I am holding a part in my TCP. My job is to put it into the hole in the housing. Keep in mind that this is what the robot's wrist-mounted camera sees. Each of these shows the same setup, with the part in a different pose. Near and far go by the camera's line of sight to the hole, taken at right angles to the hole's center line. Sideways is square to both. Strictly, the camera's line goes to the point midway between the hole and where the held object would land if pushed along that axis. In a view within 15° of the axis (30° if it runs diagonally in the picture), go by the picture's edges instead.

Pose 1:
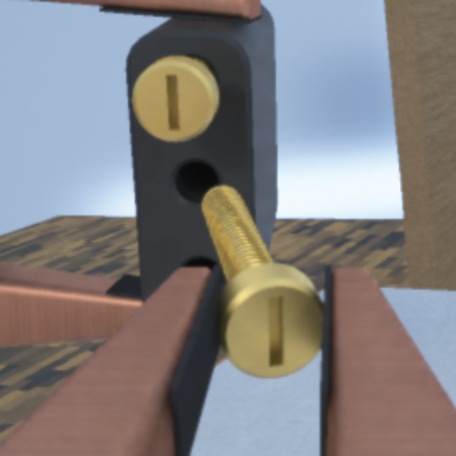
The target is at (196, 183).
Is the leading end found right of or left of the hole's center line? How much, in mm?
Right, 6 mm
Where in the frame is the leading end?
(221, 204)
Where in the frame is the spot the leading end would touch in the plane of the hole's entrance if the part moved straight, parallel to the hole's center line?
(232, 179)
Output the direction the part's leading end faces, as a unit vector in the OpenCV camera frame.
[-0.26, -0.29, 0.92]

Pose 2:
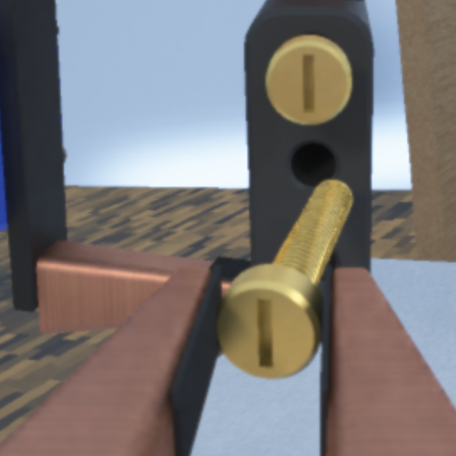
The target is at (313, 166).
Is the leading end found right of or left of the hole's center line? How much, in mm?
Right, 4 mm
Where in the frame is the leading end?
(333, 197)
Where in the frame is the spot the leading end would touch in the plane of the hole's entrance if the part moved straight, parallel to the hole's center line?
(333, 179)
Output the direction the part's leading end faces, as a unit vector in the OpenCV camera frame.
[0.15, -0.32, 0.94]

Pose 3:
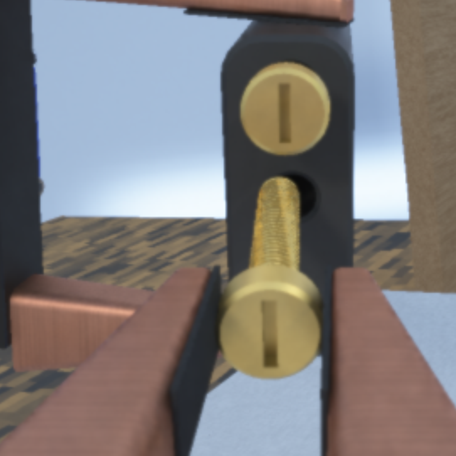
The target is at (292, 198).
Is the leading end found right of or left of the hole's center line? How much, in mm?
Left, 3 mm
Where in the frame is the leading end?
(278, 195)
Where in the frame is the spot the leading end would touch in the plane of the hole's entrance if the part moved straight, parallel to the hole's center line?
(279, 190)
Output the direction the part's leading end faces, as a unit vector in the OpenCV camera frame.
[-0.05, -0.33, 0.94]

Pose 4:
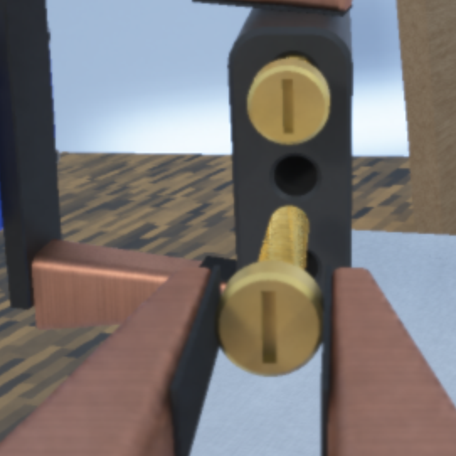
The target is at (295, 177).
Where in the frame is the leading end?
(289, 224)
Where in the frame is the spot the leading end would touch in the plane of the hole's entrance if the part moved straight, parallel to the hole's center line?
(293, 190)
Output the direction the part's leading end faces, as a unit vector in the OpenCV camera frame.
[-0.01, -0.21, 0.98]

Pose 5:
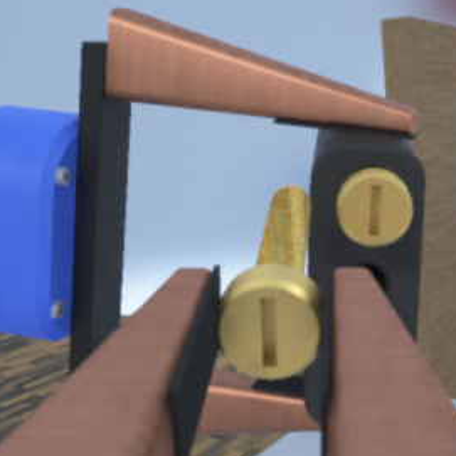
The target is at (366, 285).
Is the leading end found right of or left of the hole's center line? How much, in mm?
Left, 16 mm
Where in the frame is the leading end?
(291, 203)
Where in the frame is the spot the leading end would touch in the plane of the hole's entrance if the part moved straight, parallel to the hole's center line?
(296, 181)
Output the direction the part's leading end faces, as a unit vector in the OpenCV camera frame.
[-0.01, -0.29, 0.96]

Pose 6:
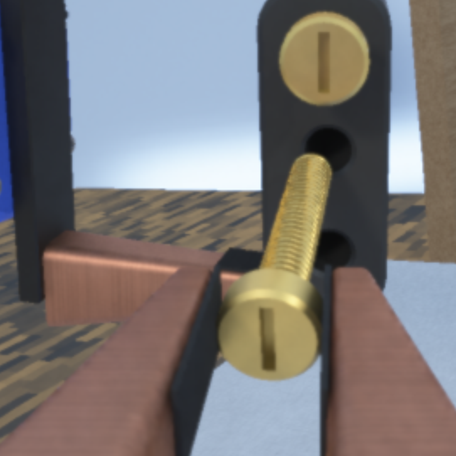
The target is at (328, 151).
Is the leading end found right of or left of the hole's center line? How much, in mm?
Left, 3 mm
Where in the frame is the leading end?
(311, 171)
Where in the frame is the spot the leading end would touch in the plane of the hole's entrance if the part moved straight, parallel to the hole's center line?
(313, 162)
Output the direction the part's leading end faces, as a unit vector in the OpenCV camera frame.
[0.07, -0.42, 0.90]

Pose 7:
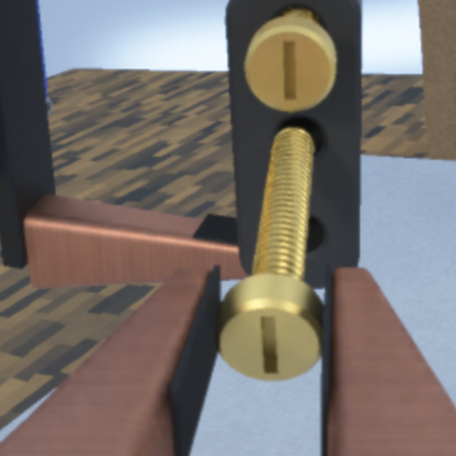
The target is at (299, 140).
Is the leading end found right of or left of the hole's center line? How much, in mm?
Left, 1 mm
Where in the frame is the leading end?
(293, 144)
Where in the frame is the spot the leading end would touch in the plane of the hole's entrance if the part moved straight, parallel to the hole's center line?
(295, 130)
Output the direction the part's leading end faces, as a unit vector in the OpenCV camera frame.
[0.01, -0.53, 0.85]

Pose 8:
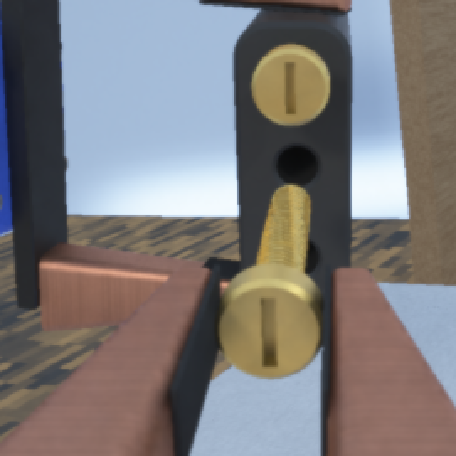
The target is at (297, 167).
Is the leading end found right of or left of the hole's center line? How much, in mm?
0 mm
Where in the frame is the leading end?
(291, 203)
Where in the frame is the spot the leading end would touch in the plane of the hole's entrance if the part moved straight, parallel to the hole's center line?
(297, 167)
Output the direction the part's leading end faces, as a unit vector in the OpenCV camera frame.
[-0.01, -0.29, 0.96]
